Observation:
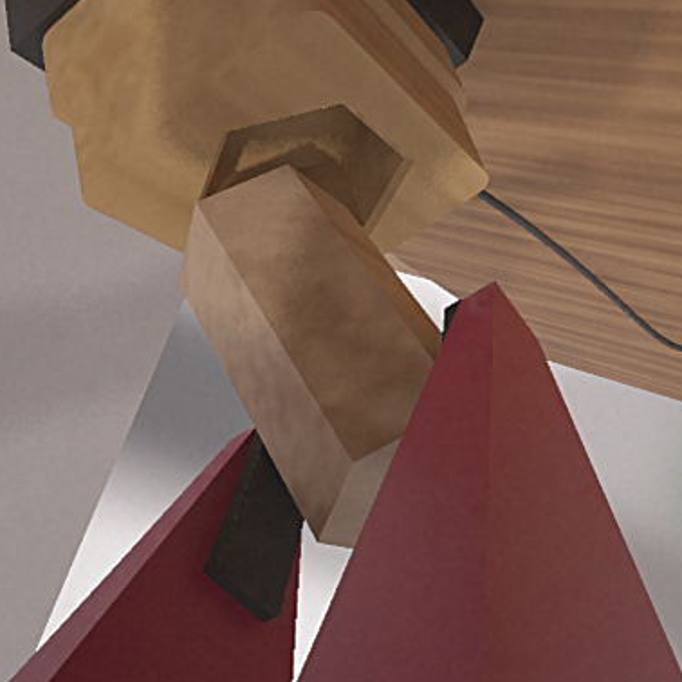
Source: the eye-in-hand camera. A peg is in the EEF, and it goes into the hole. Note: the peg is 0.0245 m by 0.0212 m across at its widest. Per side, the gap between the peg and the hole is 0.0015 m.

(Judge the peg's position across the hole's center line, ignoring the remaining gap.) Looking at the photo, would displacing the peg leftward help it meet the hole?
No

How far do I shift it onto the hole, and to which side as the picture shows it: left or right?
7.2 mm to the right

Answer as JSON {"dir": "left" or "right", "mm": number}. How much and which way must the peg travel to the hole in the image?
{"dir": "right", "mm": 7.2}

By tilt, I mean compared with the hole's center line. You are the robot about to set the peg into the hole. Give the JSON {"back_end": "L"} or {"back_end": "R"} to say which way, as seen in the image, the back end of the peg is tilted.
{"back_end": "R"}

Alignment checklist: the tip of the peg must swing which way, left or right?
right

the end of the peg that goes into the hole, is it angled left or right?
left

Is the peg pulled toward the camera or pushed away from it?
pushed

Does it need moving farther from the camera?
No.

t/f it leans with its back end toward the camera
true

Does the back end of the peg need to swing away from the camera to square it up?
Yes

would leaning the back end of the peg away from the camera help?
yes
